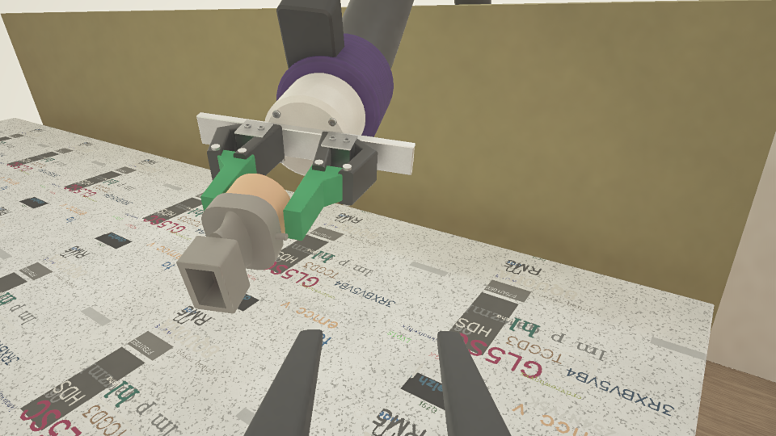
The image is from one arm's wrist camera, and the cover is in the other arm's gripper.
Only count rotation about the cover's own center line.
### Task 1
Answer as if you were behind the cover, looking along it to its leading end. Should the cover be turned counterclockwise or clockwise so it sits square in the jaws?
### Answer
Counterclockwise
